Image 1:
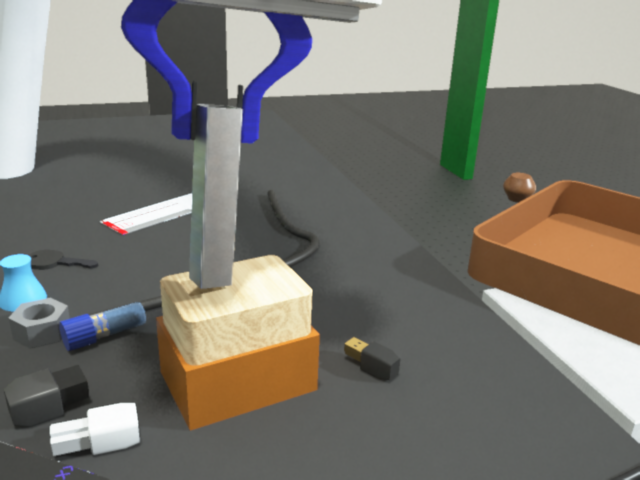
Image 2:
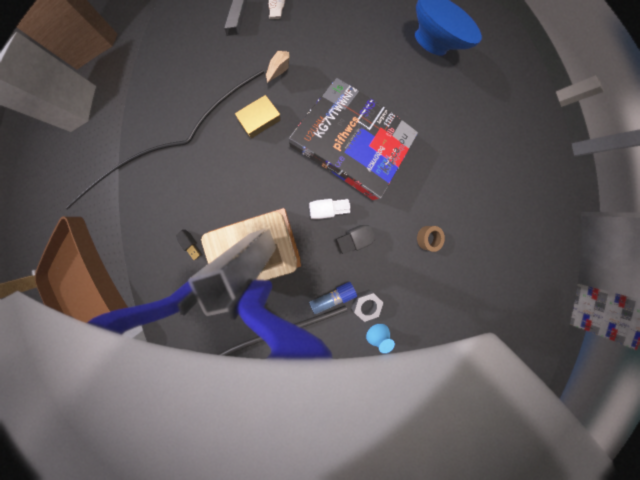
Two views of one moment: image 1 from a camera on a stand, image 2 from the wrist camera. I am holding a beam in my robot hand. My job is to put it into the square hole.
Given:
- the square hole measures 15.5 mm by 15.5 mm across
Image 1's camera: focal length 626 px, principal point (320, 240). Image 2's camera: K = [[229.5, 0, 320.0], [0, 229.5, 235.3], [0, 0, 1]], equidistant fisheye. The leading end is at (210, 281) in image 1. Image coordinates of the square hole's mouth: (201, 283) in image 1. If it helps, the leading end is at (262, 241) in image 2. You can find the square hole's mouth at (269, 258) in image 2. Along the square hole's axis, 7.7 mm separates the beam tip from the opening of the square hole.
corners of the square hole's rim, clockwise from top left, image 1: (179, 279), (211, 273), (223, 287), (190, 295)
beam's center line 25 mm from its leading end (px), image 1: (213, 226)
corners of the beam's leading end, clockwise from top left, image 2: (247, 234), (268, 226), (276, 248), (255, 255)
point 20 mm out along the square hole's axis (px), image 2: (265, 263)
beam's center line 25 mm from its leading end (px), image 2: (251, 252)
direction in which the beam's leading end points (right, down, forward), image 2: [-0.02, -0.21, 0.98]
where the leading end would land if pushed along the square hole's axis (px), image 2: (263, 240)
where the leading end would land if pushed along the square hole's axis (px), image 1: (211, 296)
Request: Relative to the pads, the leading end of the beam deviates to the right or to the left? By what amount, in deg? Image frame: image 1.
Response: 0°
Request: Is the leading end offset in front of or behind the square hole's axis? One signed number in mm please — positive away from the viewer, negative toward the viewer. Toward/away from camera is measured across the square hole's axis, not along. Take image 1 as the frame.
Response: -11.9
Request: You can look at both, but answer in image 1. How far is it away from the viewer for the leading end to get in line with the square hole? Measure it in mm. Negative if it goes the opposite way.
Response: 11.9
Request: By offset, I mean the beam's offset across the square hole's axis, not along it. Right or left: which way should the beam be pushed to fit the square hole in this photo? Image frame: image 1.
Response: It should be pushed to the left.
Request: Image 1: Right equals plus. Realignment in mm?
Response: -4.0 mm
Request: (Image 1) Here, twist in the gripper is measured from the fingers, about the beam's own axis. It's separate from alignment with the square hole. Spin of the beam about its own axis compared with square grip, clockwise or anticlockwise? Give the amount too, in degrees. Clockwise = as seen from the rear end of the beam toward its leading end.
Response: 16° anticlockwise
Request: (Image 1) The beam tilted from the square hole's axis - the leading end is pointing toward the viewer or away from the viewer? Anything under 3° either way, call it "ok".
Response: toward
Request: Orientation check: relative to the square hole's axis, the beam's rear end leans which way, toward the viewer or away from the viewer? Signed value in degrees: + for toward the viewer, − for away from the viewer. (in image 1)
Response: -9
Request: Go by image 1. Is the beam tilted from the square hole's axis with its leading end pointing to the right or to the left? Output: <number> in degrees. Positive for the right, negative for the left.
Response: -5
